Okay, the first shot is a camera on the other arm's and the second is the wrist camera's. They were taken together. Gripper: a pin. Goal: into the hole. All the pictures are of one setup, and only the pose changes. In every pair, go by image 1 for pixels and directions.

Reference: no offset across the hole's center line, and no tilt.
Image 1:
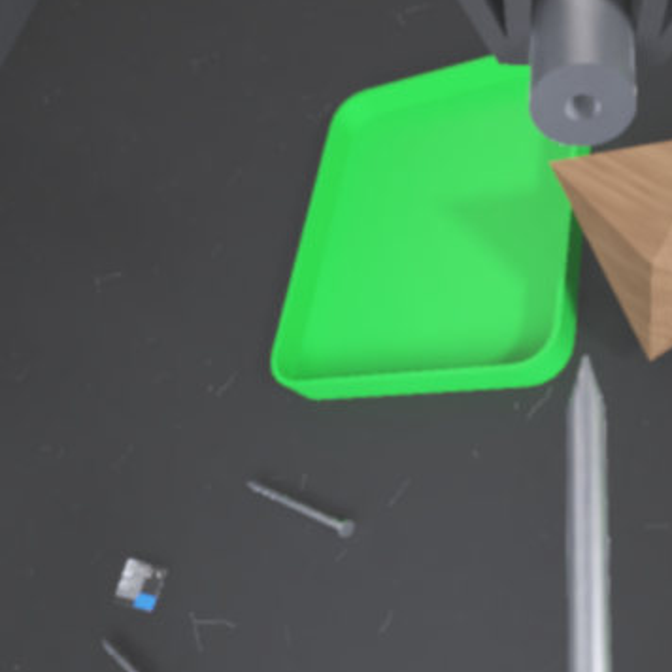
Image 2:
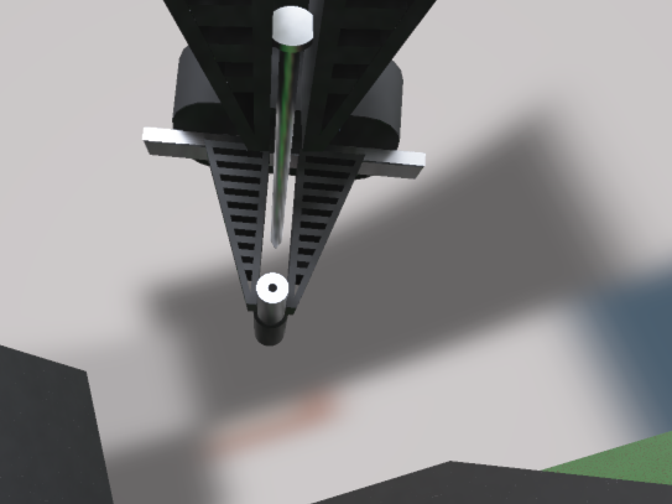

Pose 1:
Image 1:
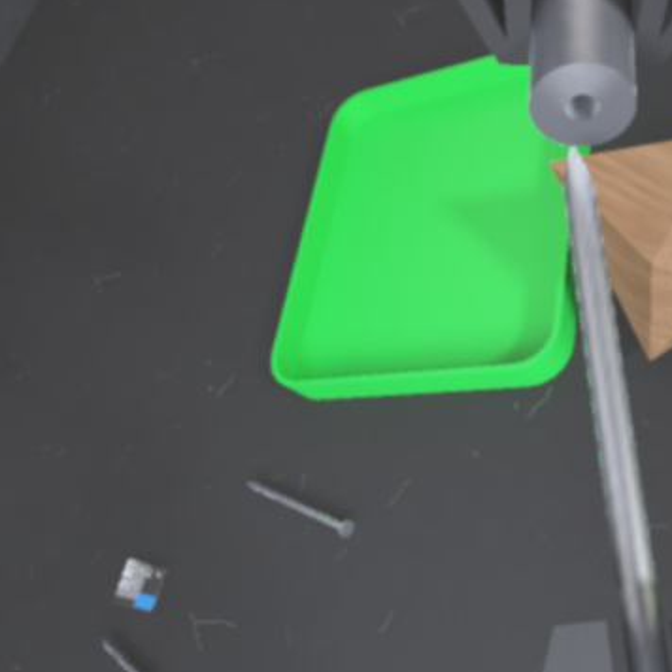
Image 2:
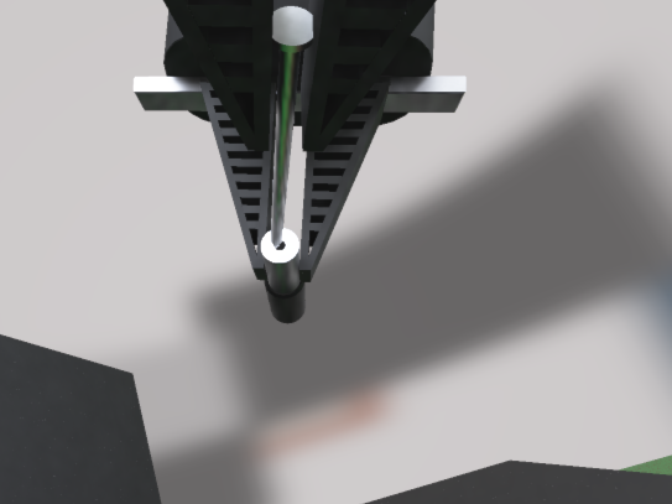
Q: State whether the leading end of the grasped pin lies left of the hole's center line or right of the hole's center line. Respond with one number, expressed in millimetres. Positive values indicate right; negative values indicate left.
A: -1.0
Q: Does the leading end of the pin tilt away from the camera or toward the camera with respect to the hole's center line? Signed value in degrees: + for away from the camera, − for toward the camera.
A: 0
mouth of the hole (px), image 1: (582, 107)

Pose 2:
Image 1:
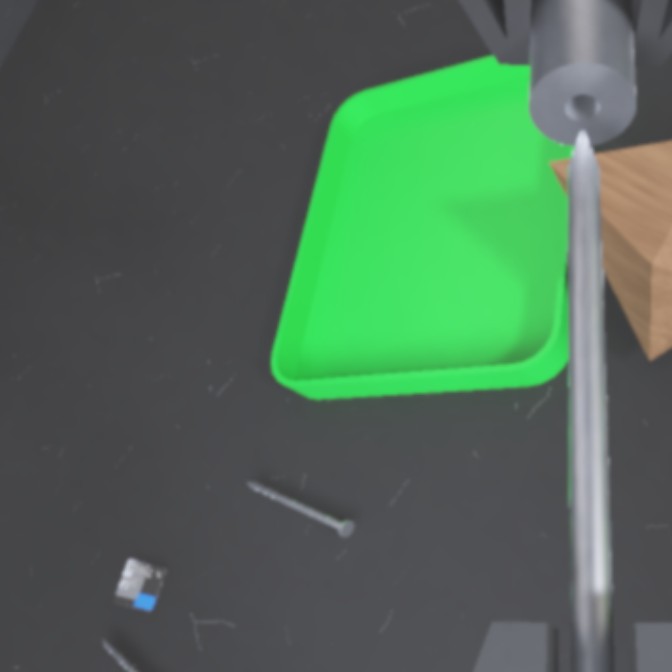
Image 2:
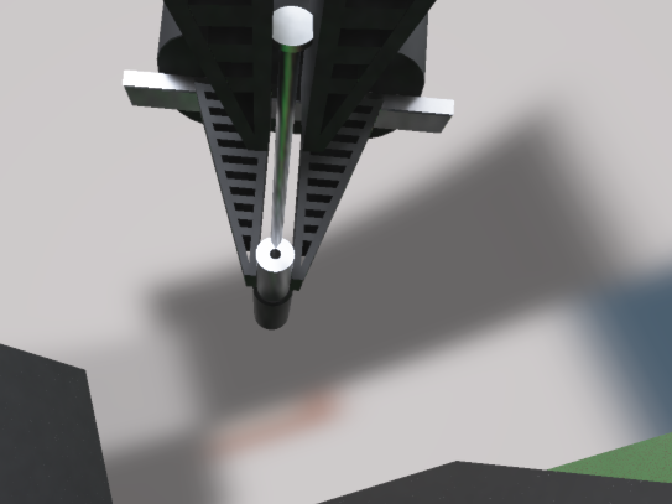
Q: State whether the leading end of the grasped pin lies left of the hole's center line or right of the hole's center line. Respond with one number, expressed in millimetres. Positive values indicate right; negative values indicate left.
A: 0.0
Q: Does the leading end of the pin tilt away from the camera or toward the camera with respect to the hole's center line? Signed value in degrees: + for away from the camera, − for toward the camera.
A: 0
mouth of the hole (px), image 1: (582, 107)

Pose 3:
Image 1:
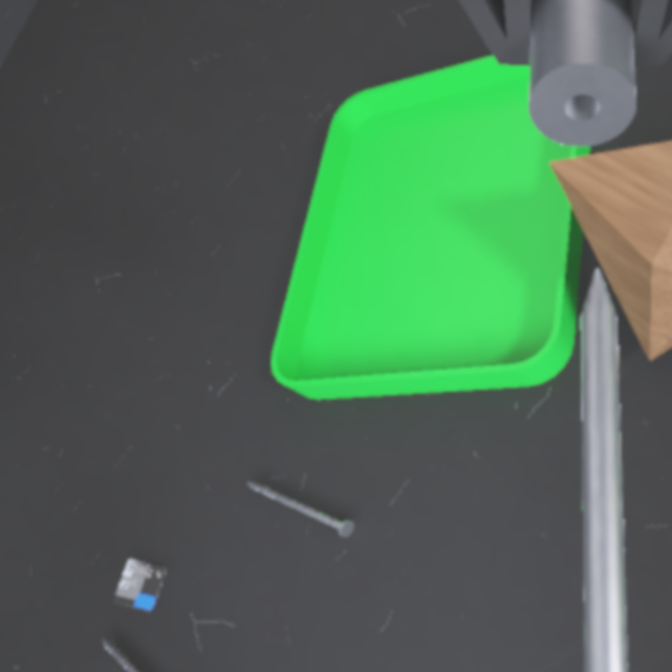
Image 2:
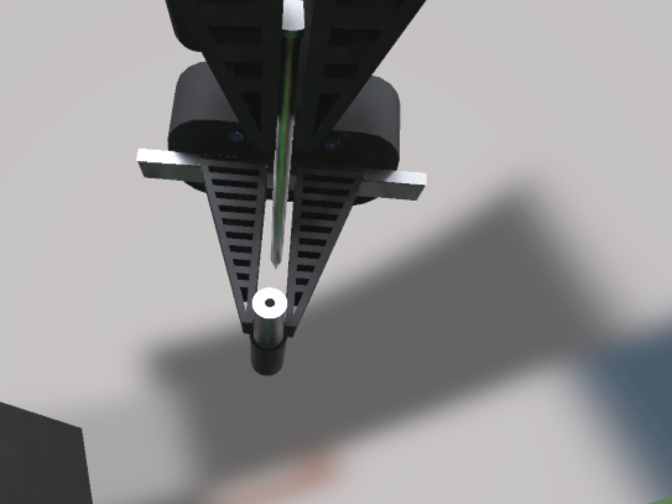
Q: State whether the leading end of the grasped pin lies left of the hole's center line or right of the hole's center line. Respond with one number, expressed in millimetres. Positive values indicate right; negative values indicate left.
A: 1.2
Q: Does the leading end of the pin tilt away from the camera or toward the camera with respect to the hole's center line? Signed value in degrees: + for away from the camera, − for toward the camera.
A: 0
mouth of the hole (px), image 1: (582, 107)
